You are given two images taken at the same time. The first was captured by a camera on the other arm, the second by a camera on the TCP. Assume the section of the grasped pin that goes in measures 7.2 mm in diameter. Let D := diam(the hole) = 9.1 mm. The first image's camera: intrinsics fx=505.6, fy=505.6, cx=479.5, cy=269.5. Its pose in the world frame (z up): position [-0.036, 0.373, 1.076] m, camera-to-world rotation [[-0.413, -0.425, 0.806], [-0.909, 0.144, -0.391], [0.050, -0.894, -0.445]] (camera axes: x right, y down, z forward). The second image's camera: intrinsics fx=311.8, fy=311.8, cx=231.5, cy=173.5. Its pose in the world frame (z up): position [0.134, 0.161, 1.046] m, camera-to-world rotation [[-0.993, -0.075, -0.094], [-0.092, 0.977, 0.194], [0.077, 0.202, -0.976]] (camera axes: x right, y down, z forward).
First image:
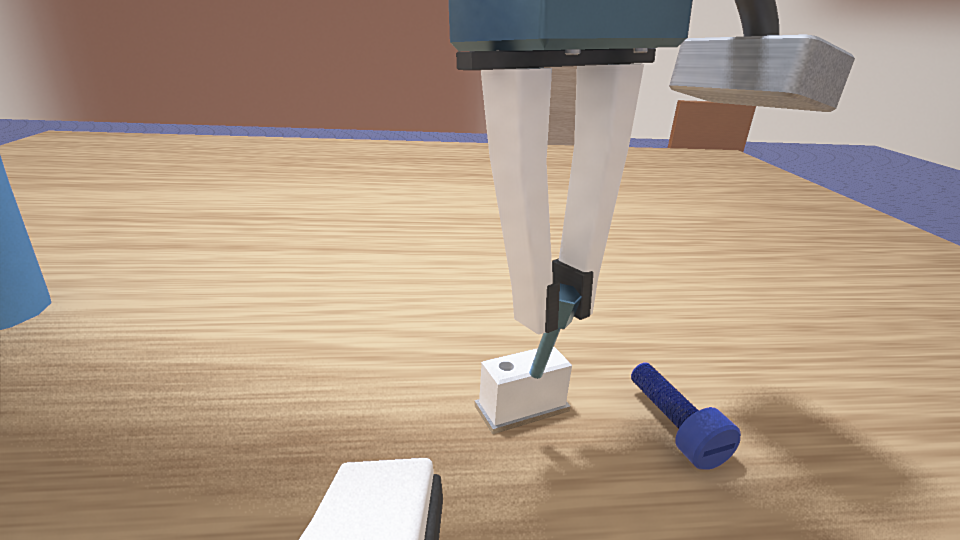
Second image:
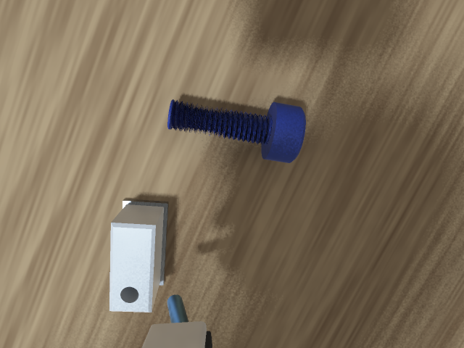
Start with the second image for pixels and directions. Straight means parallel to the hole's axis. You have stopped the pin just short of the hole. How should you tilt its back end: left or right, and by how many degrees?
Left, 12.5°

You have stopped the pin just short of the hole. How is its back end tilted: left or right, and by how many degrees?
Right, 12.5°

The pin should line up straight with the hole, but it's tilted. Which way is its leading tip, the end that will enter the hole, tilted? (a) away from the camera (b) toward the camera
a

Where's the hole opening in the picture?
(129, 294)

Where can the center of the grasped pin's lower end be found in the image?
(174, 301)

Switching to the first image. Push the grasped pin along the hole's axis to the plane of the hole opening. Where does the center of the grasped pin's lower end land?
(533, 389)

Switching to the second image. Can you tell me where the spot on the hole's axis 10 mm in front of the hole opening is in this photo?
(124, 307)

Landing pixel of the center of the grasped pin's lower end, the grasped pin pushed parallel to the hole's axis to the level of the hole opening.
(176, 288)

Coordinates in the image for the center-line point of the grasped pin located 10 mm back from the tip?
(177, 314)

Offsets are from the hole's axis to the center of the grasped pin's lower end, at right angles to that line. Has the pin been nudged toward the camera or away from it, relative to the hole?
Toward it

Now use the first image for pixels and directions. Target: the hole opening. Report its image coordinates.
(506, 366)

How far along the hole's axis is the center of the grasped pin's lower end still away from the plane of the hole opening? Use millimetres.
10.9 mm

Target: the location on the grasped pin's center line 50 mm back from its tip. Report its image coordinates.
(562, 302)

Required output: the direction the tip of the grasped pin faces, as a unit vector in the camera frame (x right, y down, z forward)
[-0.18, 0.78, 0.60]

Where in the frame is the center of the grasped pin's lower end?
(535, 373)

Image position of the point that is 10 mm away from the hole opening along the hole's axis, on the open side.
(507, 351)
